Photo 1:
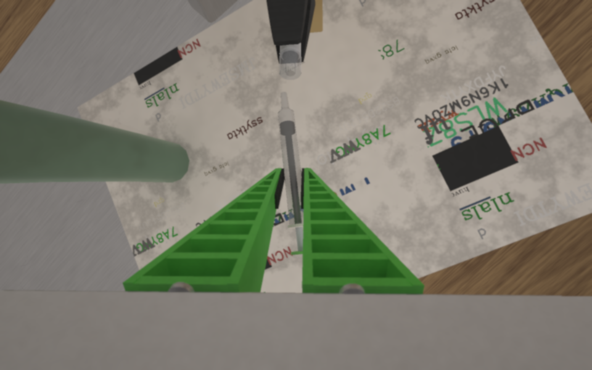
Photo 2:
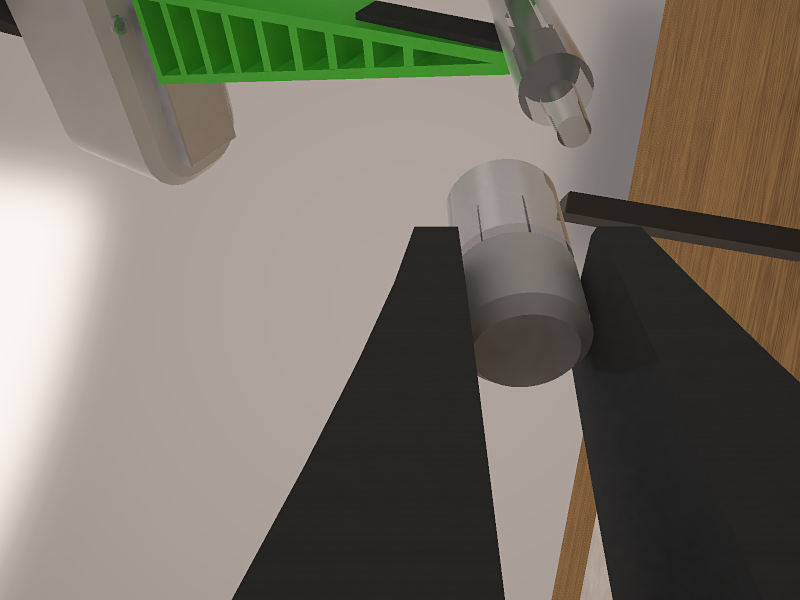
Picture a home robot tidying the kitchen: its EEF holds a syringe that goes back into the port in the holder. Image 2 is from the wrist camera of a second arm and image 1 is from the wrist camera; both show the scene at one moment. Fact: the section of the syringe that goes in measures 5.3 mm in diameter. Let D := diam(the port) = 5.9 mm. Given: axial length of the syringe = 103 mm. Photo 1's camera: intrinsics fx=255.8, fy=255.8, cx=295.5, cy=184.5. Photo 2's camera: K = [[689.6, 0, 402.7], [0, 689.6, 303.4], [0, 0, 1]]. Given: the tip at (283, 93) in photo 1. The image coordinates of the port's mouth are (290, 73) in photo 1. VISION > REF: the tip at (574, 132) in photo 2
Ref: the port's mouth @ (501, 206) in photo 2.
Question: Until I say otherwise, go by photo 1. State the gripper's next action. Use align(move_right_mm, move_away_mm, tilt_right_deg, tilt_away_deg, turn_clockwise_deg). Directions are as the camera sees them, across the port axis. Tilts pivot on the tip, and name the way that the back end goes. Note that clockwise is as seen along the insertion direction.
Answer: align(4.2, -10.1, -7, 0, 0)
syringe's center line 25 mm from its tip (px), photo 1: (287, 128)
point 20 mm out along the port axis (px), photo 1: (290, 102)
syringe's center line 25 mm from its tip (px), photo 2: (544, 64)
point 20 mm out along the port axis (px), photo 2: (487, 123)
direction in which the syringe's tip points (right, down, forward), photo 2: [-0.01, 0.61, -0.79]
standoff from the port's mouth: 8.0 mm
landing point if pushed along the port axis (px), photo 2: (586, 167)
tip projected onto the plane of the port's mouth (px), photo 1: (283, 82)
